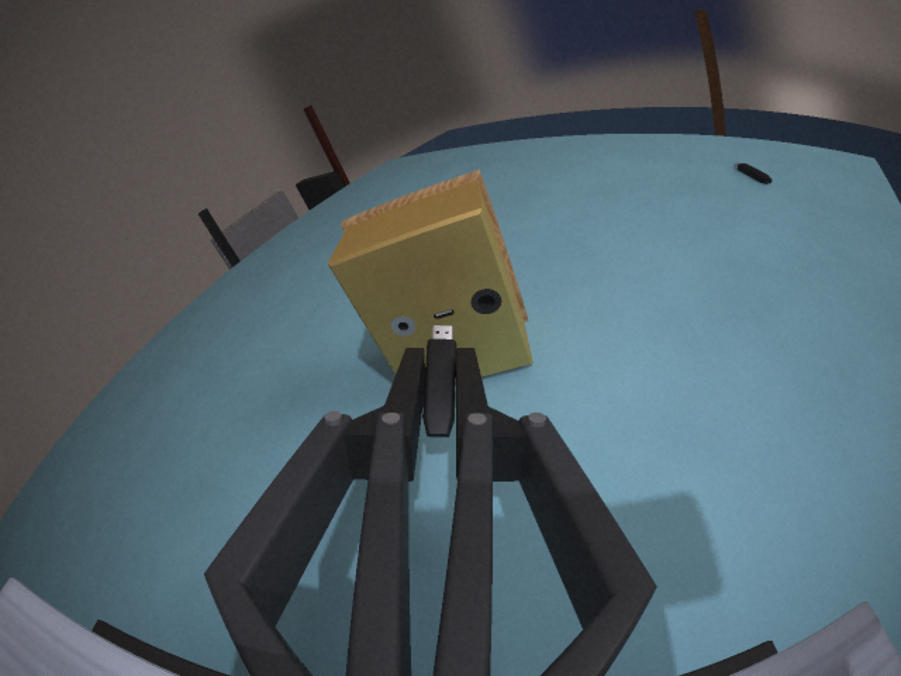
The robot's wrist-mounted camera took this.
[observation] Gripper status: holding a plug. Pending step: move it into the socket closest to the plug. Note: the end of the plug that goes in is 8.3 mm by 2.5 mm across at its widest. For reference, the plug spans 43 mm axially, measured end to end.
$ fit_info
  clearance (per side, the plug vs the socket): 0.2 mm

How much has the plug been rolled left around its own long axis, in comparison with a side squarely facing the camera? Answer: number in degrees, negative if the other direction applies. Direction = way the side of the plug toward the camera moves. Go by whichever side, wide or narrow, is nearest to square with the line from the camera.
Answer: 2.9
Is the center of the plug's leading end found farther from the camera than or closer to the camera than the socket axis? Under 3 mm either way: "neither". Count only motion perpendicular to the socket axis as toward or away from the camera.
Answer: neither
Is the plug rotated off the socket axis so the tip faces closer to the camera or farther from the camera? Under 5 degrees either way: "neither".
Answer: closer
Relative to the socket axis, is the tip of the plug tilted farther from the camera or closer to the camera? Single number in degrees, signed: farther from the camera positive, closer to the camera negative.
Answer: -20.4
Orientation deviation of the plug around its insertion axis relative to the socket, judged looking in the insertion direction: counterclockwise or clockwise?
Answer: clockwise
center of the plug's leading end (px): [442, 326]
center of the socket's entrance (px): [443, 314]
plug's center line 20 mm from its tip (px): [440, 373]
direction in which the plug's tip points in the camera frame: [0.03, -0.87, 0.50]
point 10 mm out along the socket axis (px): [443, 329]
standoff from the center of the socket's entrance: 7 mm
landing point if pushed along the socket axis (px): [443, 315]
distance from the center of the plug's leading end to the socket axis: 1 mm
